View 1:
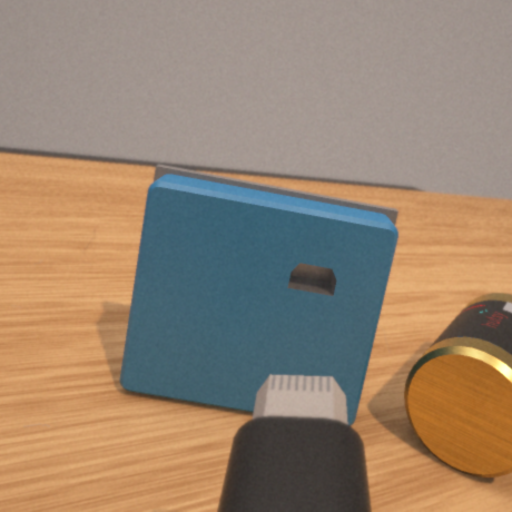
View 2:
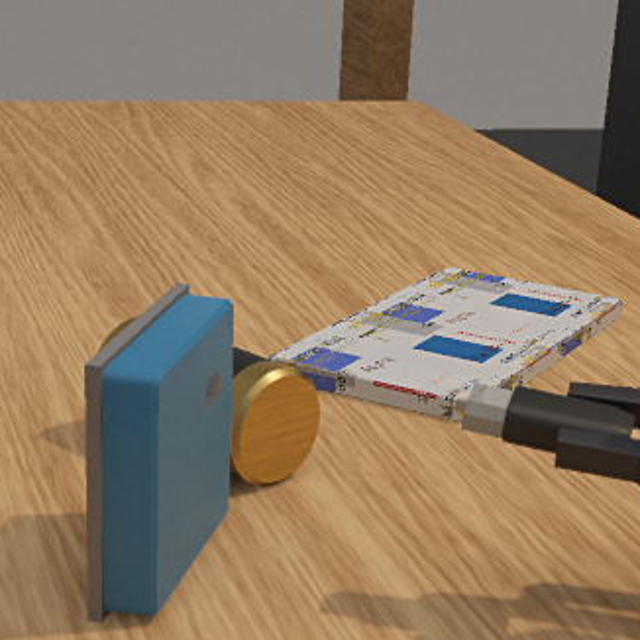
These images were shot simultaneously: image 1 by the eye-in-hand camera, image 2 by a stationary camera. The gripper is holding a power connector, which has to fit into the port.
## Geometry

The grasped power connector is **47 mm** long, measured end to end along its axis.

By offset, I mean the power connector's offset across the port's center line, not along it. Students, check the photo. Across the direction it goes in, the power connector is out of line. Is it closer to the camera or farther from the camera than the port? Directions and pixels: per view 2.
Closer

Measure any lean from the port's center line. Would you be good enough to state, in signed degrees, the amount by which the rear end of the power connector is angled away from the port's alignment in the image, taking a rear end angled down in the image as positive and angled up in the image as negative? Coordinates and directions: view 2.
+6.0°

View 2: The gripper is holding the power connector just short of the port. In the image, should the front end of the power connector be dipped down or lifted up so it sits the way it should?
down

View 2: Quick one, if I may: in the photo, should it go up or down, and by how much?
Down, 4.5 mm
